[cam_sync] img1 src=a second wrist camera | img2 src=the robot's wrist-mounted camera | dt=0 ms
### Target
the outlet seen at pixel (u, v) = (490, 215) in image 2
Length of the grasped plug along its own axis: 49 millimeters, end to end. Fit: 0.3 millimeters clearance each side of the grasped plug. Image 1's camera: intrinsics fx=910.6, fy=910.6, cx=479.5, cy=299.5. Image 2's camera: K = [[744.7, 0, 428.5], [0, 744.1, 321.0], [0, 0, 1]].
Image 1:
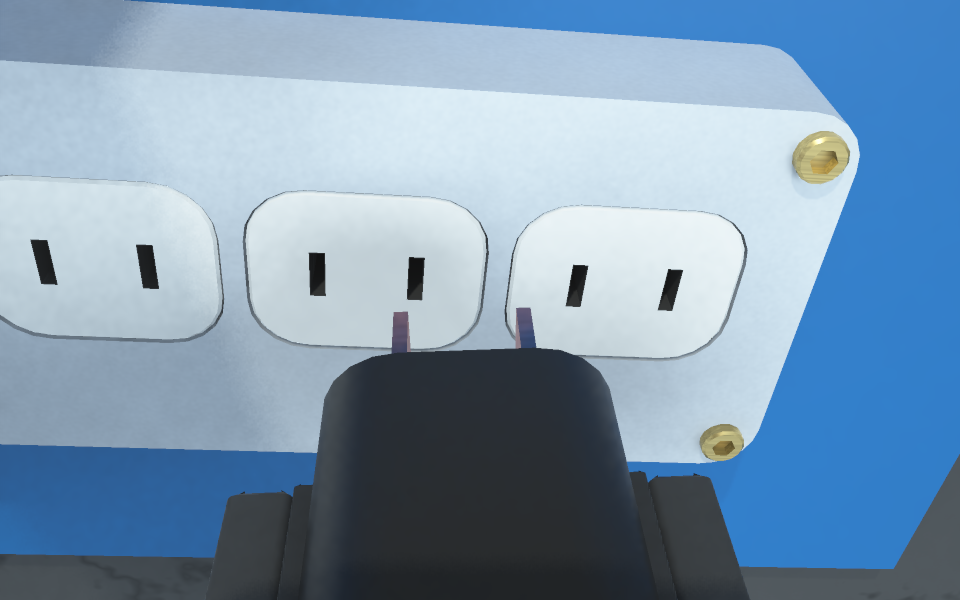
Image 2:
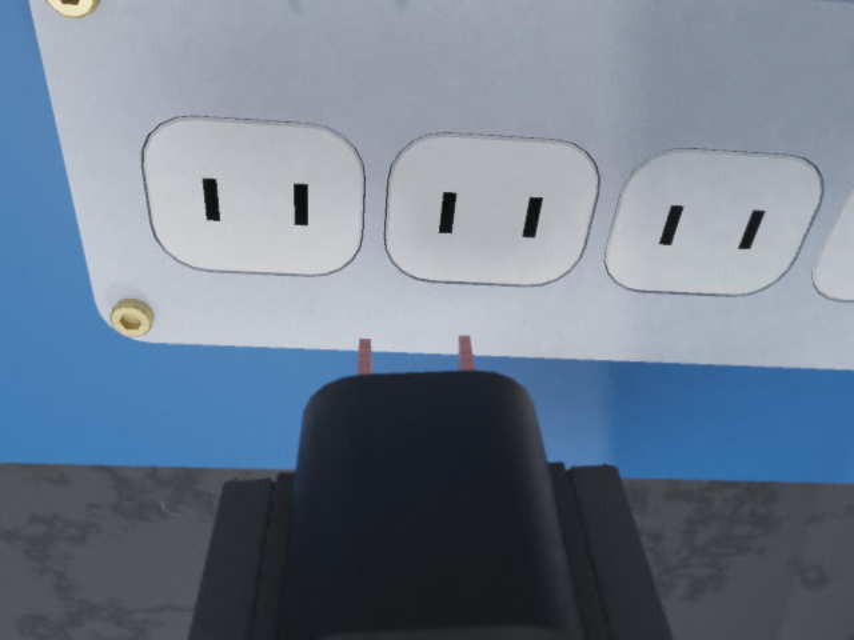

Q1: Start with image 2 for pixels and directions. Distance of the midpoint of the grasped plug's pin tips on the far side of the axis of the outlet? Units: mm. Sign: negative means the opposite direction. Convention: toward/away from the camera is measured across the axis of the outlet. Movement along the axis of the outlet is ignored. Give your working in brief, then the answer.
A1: Image 2: tip at (415, 354), outlet at (490, 215)
Image 1: tip at (462, 331), outlet at (366, 276)
Let g be the gap along the axis, d the offset away from image 2's camera, and s the offset to the right in image 2
s ≈ -12.9 mm
In image 2 it looks 15.2 mm out along the axis: 0.5 g + 0.86 d + 0.1 s = 15.2
In image 1 it looks 4.8 mm out along the axis: 0.58 g - 0.78 d + 0.22 s = 4.8
Solving: g = 21.9 mm, d = 6.5 mm
So: +6.5

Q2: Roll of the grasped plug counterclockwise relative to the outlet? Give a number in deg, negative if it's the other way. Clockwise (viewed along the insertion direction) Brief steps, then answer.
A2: Across its tip, its midline runs from (360, 356) to (469, 352)
Matched to the outlet, that would run from (360, 352) to (468, 356)
So it's rolled about 6° counterclockwise
So: +6
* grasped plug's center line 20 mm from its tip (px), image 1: (469, 473)
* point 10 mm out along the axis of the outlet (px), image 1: (362, 324)
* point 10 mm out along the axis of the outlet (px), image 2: (498, 250)
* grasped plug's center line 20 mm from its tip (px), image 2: (420, 470)
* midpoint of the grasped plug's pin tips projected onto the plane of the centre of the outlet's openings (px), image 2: (410, 263)
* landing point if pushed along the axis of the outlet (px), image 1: (457, 221)

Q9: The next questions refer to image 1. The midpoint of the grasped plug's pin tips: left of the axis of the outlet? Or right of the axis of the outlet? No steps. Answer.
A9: right

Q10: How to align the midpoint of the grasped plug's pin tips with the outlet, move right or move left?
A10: left
